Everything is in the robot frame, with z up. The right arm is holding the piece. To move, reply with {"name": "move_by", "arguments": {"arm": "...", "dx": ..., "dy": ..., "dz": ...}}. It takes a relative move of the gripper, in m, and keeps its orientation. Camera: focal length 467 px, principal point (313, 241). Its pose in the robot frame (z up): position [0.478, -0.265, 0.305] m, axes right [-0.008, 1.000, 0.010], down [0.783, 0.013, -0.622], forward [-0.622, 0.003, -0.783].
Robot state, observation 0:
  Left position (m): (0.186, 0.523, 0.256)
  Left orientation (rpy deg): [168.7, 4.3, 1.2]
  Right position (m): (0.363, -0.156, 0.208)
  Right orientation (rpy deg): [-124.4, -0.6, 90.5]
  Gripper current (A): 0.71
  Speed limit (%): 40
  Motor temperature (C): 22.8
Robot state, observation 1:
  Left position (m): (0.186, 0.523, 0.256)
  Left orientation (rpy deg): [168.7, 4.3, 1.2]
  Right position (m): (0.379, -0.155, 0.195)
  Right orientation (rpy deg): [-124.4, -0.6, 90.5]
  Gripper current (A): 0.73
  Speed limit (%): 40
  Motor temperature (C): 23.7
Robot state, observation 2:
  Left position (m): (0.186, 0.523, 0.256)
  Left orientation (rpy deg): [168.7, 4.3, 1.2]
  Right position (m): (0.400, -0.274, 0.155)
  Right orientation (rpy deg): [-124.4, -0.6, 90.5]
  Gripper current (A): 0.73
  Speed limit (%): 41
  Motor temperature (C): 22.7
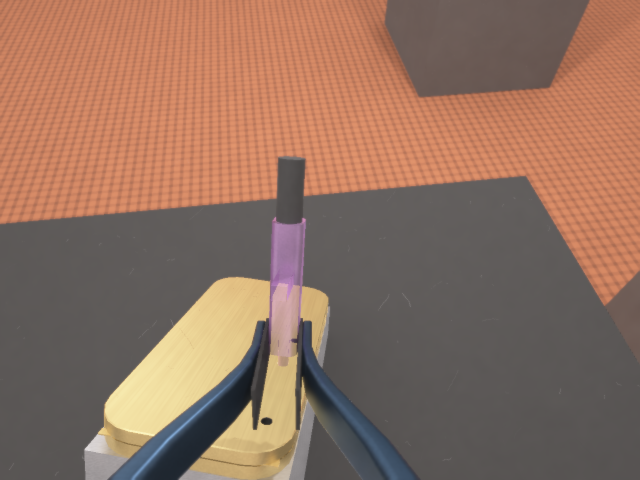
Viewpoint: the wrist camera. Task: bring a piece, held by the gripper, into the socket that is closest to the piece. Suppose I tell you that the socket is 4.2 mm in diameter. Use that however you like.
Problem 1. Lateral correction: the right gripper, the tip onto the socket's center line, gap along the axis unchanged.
{"name": "move_by", "arguments": {"arm": "right", "dx": -0.003, "dy": -0.004, "dz": -0.002}}
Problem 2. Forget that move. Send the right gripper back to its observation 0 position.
{"name": "move_by", "arguments": {"arm": "right", "dx": -0.037, "dy": 0.118, "dz": 0.053}}
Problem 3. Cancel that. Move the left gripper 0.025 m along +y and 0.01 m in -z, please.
{"name": "move_by", "arguments": {"arm": "left", "dx": 0.000, "dy": 0.025, "dz": -0.010}}
